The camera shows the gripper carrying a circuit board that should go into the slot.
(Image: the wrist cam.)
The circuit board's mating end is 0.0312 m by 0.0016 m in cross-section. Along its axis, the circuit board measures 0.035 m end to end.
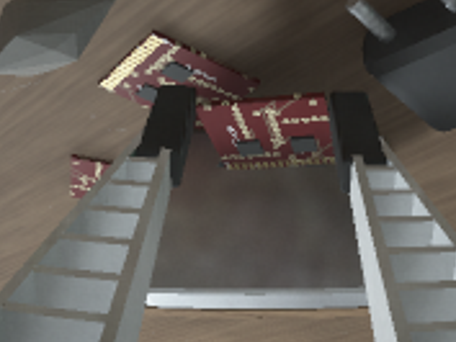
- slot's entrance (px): (271, 164)
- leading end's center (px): (283, 164)
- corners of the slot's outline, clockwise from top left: (218, 161), (325, 159), (326, 165), (218, 167)
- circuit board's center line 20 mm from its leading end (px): (269, 130)
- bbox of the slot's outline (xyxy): [218, 159, 326, 167]
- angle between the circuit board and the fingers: 56.0°
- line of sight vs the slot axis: 29.5°
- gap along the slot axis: 13.8 mm
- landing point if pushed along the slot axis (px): (286, 187)
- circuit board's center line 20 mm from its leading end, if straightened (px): (278, 126)
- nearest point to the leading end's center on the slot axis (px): (268, 140)

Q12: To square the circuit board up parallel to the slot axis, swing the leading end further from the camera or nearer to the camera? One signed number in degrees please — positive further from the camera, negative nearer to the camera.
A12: -1.9

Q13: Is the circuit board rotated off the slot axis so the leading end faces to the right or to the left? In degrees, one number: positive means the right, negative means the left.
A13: 6.6

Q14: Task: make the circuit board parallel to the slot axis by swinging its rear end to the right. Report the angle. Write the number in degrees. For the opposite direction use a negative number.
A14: 6.6

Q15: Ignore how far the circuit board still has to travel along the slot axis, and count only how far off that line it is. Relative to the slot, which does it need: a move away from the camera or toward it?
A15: away

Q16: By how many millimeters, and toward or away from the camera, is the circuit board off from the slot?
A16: 8.4 mm toward the camera.
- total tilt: 6.8°
